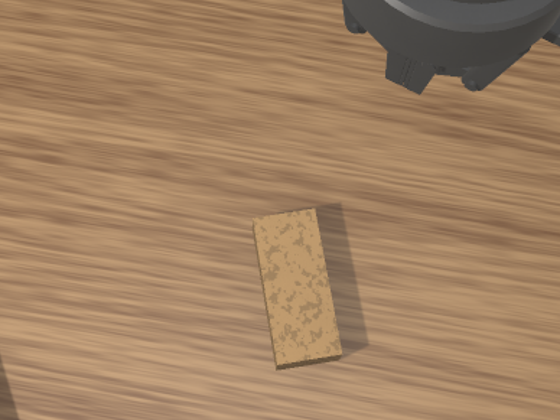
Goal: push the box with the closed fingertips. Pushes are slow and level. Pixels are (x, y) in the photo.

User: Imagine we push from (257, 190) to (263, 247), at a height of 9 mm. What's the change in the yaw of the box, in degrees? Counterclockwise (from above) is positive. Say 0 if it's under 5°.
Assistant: 8
